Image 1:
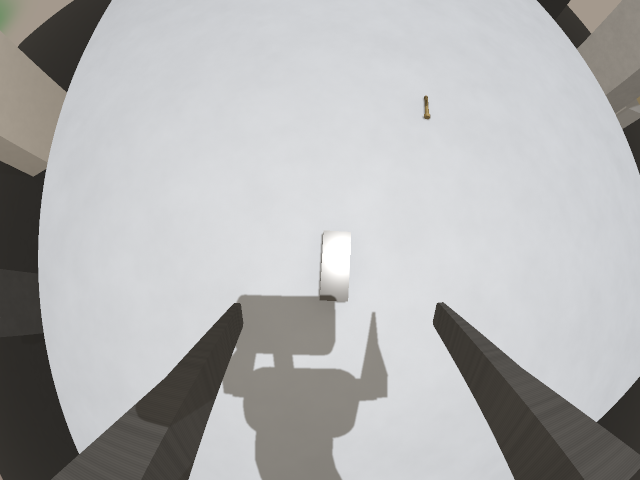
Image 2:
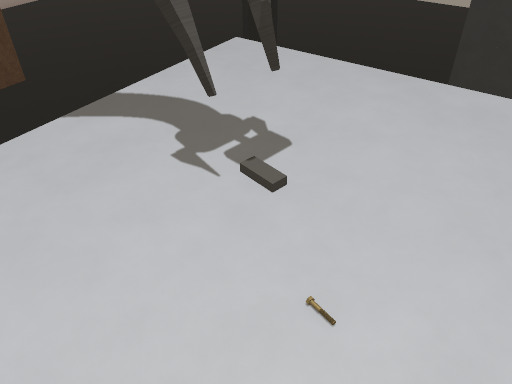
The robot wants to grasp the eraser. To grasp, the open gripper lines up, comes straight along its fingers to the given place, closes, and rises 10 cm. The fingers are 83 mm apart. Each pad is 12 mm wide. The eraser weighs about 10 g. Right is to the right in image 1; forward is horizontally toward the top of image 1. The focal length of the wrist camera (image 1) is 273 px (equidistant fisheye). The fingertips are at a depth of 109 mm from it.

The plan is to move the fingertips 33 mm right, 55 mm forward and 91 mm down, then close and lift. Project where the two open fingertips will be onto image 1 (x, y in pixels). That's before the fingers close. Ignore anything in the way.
(319, 229) and (423, 230)

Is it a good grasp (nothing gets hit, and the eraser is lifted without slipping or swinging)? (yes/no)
no
